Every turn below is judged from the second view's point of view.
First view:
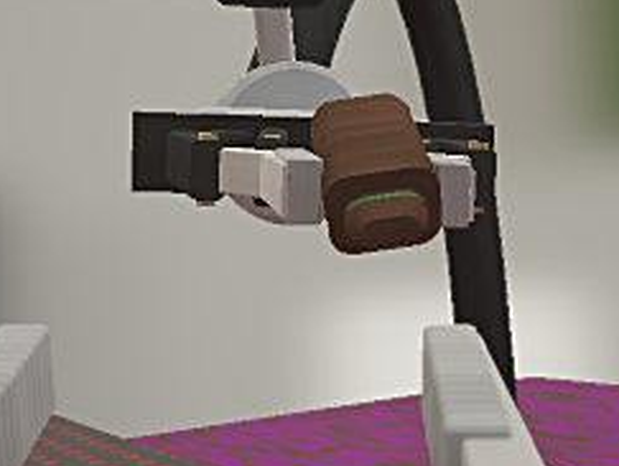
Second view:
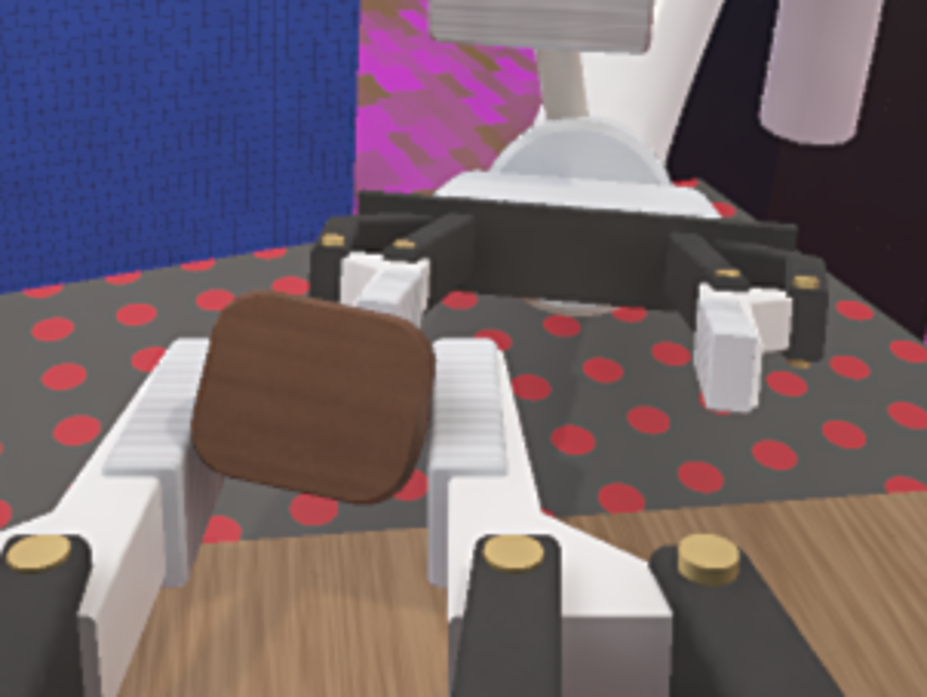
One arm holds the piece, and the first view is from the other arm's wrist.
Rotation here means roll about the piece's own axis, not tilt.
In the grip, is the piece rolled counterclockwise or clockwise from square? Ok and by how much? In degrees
Clockwise, 11.5°
